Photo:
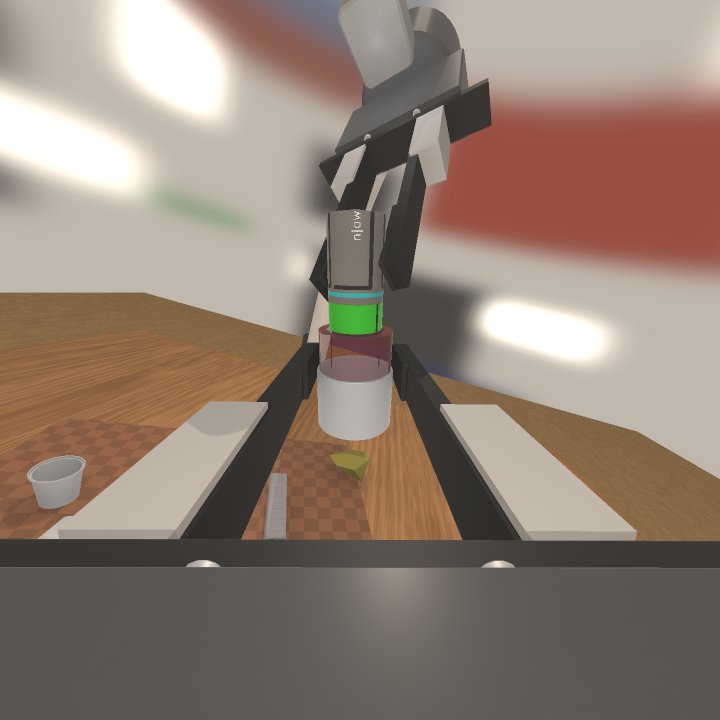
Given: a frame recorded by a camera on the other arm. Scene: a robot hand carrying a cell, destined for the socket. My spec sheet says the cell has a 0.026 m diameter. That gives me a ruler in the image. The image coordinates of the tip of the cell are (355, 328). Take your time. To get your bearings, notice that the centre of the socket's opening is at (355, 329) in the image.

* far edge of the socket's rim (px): (355, 324)
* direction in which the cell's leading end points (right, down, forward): [-0.01, 0.94, 0.35]
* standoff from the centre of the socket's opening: 2.5 mm
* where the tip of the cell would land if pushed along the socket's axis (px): (355, 333)
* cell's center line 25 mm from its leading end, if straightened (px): (356, 275)

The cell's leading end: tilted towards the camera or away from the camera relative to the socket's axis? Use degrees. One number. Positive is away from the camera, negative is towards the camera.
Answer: 1

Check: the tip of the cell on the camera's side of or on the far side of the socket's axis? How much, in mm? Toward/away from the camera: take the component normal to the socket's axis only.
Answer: Unclear from this view: somewhere between 12.0 mm to the camera's side and 1.0 mm to the camera's side. I'd look again from closer, or from another side.
